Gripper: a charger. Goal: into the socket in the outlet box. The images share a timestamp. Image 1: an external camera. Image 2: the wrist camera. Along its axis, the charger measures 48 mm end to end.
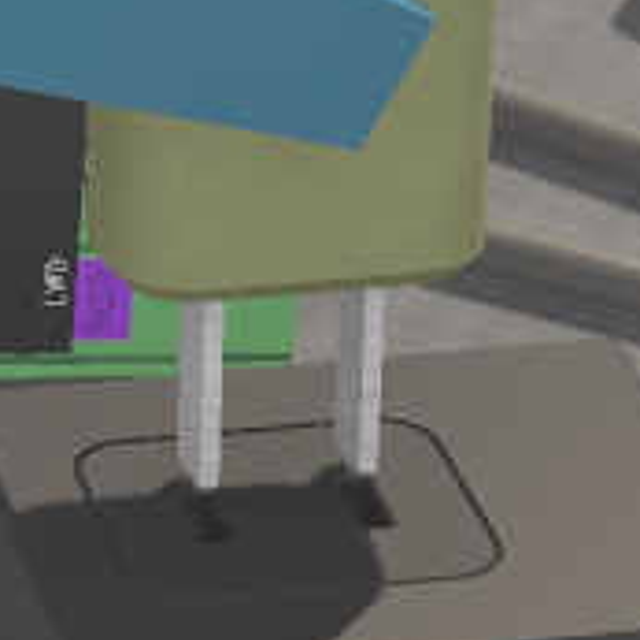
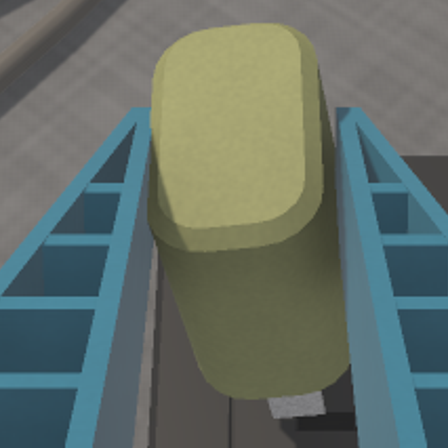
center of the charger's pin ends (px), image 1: (276, 468)
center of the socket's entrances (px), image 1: (286, 508)
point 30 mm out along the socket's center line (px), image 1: (319, 163)
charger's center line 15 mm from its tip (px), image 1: (282, 285)
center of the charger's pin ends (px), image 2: (297, 364)
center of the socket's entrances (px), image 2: (324, 371)
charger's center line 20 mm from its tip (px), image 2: (273, 273)
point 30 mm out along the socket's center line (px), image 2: (333, 229)
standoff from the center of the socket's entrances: 0.15 cm
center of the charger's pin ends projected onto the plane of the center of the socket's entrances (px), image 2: (297, 370)
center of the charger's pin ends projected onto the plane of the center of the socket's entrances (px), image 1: (275, 485)
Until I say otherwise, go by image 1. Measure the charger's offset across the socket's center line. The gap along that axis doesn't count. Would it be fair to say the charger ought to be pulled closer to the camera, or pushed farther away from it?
pulled
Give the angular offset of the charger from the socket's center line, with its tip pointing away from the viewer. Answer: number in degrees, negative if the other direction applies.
-8.9
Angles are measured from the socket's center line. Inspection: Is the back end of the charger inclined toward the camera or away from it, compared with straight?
The back end is inclined 8.9° away from the camera.
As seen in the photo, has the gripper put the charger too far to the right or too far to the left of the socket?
It has put it too far to the left.
